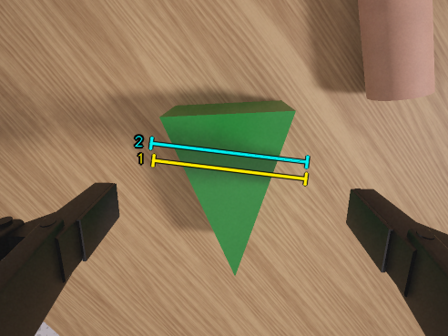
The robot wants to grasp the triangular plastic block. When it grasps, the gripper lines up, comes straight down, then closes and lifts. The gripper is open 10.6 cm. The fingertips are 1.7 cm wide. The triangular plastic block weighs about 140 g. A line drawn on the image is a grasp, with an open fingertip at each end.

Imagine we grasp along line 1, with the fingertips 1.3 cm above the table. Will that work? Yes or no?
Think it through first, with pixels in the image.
Open fingertips: [153, 160] and [305, 178]
Way in: clear.
The fingers overlap it by 2.7 cm from their tips.
Width at the pads: 4.9 cm
Once gripped, the pads press on it about 20° from head-on.
Weight: about 140 g
Center of mass: [230, 161], 0.9 cm horizontally from the middle of where it's gripped
The pads can hold that.
Answer: Yes
